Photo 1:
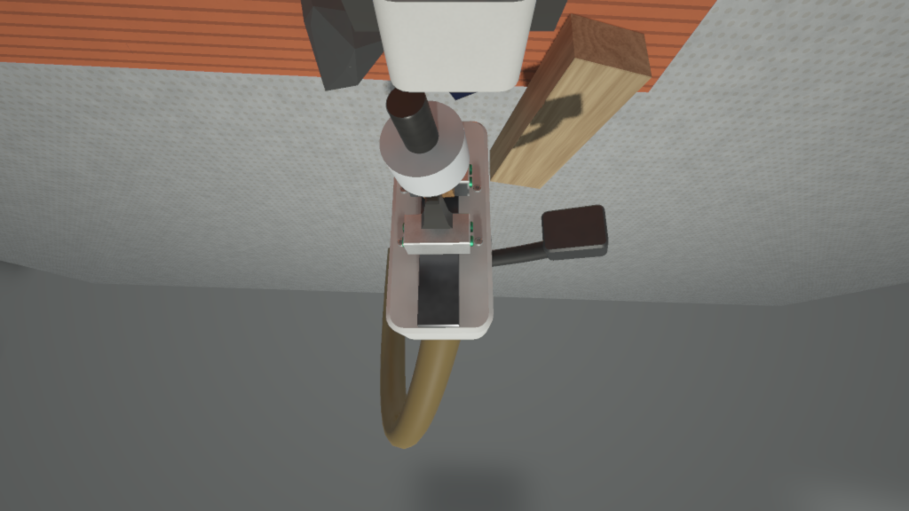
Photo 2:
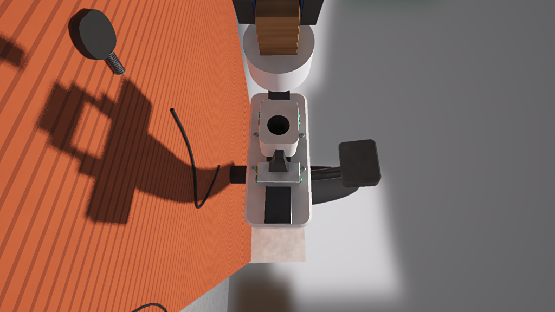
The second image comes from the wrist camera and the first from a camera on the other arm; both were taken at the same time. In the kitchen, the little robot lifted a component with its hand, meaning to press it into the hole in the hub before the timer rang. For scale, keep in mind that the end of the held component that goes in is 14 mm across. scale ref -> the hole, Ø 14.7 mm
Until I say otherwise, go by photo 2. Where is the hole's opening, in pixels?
(278, 124)
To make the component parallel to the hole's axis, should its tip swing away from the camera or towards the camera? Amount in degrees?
Towards, 9.0°
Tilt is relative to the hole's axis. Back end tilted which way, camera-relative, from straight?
Toward the camera.
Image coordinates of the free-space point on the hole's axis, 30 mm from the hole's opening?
(279, 98)
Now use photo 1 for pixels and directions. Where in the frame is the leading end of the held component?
(405, 100)
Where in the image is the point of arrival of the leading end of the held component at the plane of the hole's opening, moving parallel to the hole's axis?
(396, 52)
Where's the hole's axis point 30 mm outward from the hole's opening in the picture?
(463, 122)
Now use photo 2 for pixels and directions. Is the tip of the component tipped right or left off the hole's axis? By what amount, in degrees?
Right, 1.9°
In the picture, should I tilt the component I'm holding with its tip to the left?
Yes
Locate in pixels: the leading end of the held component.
(279, 84)
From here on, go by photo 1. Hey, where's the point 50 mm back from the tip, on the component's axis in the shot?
(436, 173)
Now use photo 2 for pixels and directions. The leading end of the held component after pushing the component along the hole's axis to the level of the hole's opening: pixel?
(279, 101)
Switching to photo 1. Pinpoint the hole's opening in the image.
(466, 51)
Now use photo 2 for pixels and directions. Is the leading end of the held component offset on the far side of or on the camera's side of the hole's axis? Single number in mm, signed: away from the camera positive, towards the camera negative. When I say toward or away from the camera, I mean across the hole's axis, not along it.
19.4
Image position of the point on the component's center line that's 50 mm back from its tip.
(277, 20)
